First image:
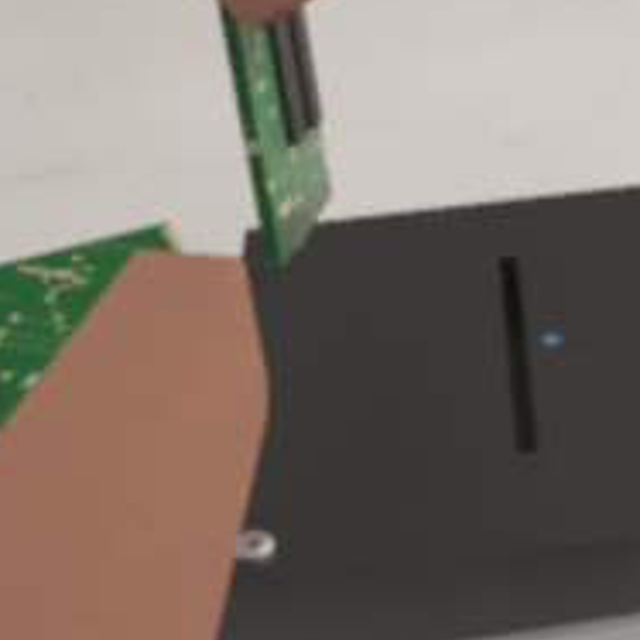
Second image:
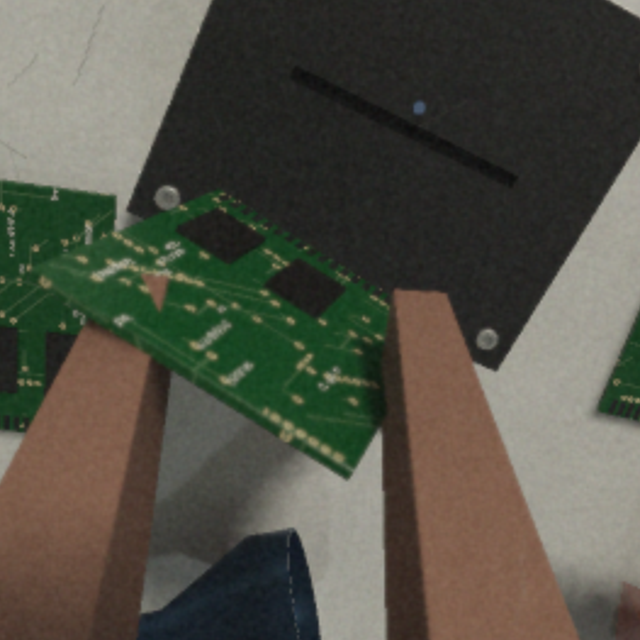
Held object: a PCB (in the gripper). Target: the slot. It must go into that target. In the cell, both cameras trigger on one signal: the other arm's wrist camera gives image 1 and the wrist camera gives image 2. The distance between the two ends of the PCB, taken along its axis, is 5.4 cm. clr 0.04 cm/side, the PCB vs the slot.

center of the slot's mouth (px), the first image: [516, 346]
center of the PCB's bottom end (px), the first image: [303, 230]
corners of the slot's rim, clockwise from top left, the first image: [498, 258], [517, 255], [539, 451], [516, 454]
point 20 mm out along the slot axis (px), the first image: [492, 196]
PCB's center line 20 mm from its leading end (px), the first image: [271, 49]
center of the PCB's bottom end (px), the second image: [326, 261]
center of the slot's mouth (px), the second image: [407, 129]
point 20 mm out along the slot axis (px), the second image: [419, 164]
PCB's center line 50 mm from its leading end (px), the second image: [203, 362]
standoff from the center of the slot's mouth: 15.8 mm
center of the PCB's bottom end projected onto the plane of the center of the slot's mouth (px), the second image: [324, 227]
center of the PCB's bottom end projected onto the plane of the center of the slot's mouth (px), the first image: [331, 347]

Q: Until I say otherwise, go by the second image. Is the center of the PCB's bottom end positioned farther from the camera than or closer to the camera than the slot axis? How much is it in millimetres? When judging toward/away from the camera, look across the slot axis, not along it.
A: farther, 14.1 mm

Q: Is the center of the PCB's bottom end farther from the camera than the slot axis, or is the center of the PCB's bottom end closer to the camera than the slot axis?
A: farther

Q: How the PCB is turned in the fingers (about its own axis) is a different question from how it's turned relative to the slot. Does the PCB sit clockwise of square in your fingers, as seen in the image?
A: Yes

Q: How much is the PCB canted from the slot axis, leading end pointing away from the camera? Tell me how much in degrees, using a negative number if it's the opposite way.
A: +11.5

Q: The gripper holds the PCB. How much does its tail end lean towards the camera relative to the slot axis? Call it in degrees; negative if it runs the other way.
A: +11.5

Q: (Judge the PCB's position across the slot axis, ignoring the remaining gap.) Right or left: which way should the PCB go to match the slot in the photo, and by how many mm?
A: Right, 16.6 mm

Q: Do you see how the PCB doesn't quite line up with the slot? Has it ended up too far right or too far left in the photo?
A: It's ended up too far left.

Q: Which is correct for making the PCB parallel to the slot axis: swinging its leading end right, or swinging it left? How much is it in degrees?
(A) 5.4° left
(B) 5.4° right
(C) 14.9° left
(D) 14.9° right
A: C

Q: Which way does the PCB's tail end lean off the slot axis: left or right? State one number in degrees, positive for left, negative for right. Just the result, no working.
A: +14.9

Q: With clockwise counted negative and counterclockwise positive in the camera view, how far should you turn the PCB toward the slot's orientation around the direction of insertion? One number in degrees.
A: +1.9°

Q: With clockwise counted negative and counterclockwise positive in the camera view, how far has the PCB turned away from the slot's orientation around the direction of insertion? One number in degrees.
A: -1.9°
